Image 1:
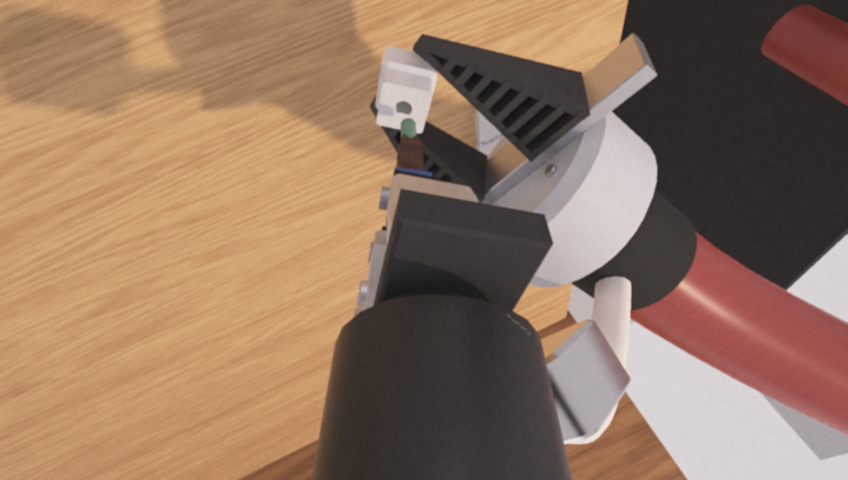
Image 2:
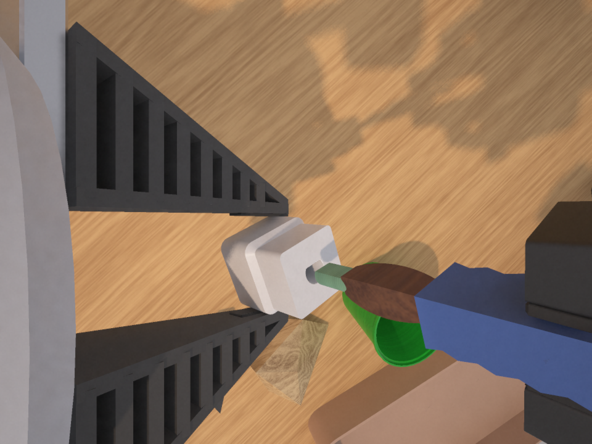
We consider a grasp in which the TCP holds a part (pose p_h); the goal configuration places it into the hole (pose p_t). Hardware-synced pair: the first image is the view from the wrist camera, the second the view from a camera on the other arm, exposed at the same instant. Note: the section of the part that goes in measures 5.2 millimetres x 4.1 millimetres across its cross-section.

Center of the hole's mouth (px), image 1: (403, 109)
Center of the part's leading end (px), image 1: (408, 124)
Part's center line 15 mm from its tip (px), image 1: (409, 152)
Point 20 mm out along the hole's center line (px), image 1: (399, 144)
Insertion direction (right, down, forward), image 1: [0.03, -0.75, 0.66]
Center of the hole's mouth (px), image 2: (315, 271)
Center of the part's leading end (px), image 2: (323, 272)
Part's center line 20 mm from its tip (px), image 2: (398, 292)
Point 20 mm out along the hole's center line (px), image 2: (387, 286)
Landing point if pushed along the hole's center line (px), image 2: (306, 269)
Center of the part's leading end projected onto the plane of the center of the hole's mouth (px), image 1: (409, 114)
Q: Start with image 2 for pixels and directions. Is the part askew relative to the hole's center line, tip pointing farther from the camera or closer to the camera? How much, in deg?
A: 4 degrees farther
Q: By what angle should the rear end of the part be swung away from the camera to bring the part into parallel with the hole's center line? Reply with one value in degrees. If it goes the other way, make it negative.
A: 4
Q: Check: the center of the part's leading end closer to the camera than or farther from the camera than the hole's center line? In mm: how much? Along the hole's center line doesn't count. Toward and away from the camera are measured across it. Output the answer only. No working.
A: 2.9 mm closer
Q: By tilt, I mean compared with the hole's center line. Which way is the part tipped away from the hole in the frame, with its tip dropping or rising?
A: rising
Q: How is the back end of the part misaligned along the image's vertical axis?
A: Tilted down
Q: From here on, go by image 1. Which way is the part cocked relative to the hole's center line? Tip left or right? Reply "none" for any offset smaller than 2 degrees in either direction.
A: Left
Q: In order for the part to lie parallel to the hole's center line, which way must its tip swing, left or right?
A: Right
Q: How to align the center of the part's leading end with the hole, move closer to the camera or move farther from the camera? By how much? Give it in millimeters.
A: 2.0 mm closer
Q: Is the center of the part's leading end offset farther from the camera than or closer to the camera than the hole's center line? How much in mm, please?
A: 2.0 mm farther
